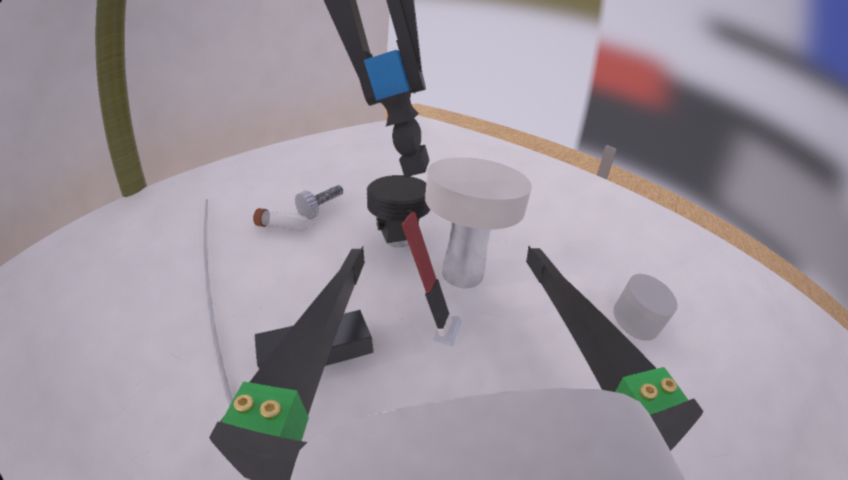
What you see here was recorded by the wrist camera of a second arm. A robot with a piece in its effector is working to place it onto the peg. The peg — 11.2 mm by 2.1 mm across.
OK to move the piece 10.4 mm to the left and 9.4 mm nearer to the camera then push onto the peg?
No. Tilt the piece's back end 2.1 degrees further from the camera, pivoting on its leading end. Twist it 13.1 degrees clockwise, as seen from its back end. Then make that move, and guide it straight on.

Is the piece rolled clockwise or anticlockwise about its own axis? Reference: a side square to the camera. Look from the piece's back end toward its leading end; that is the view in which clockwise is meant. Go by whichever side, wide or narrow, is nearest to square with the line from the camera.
Clockwise
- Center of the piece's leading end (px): (417, 168)
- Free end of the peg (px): (408, 217)
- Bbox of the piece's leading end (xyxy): [404, 160, 430, 177]
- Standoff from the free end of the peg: 16.9 mm
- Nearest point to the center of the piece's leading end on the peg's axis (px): (396, 181)
